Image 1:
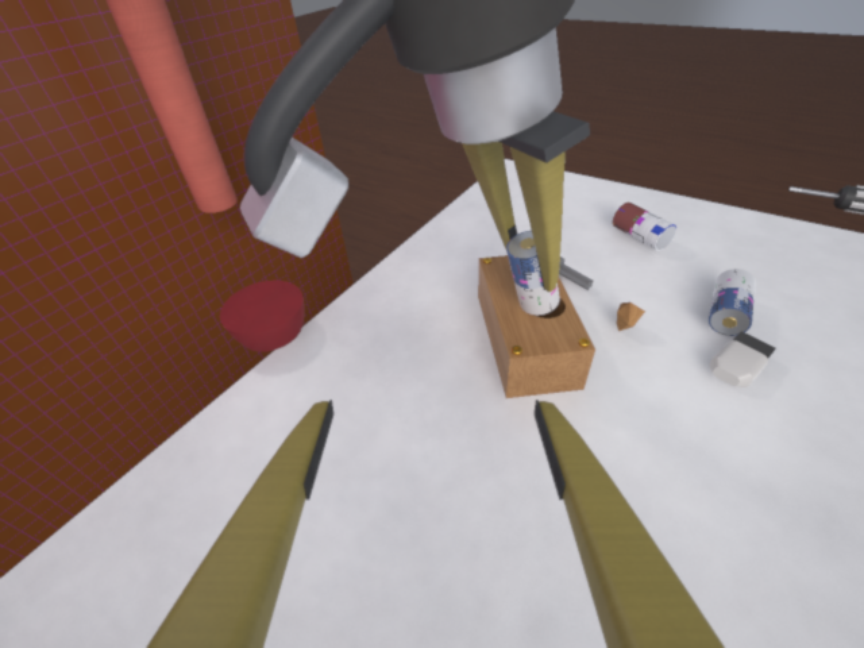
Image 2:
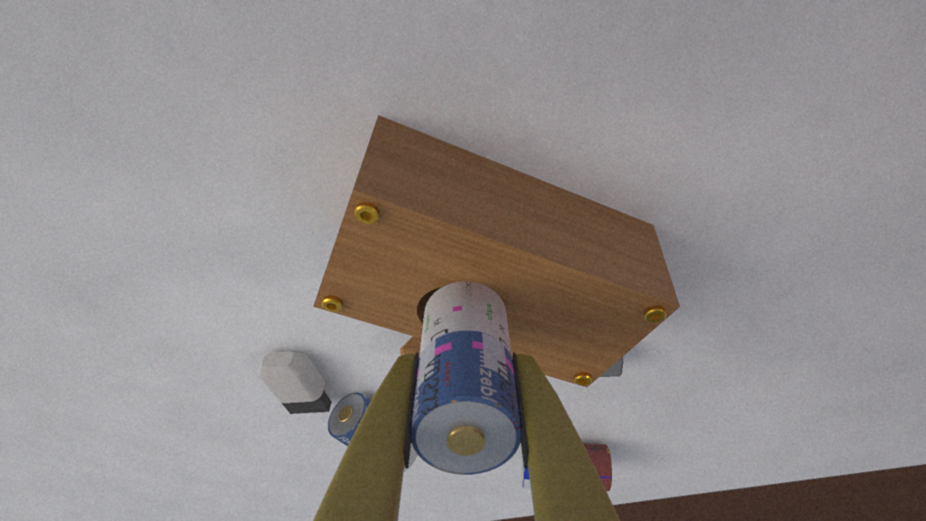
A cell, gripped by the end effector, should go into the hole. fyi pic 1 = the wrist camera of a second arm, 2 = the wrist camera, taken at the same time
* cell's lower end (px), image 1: [539, 300]
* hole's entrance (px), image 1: [545, 305]
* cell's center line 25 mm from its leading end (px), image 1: [534, 274]
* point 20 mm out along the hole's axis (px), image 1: [549, 281]
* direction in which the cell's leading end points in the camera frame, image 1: [0.31, 0.63, 0.72]
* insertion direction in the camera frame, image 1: [0.05, 0.72, 0.69]
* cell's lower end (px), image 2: [465, 315]
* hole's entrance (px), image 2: [457, 313]
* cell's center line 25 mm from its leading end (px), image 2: [465, 367]
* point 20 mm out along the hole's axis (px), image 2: [453, 364]
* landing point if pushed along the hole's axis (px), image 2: [465, 307]
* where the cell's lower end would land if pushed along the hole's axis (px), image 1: [538, 304]
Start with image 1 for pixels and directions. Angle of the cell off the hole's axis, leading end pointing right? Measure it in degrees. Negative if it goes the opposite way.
+13
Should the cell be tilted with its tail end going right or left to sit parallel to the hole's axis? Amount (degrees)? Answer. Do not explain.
right, 13 degrees
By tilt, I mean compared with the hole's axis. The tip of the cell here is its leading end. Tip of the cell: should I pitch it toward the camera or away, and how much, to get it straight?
Toward, 9°
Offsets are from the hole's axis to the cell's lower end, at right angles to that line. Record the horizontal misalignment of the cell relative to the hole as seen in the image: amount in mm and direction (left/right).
4.2 mm left
